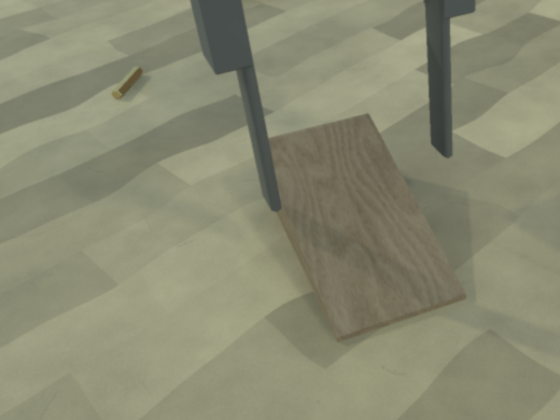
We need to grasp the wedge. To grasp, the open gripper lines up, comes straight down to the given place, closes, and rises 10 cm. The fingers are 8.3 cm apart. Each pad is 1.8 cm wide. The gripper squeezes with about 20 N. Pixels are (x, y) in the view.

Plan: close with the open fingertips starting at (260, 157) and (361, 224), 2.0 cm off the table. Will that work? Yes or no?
No
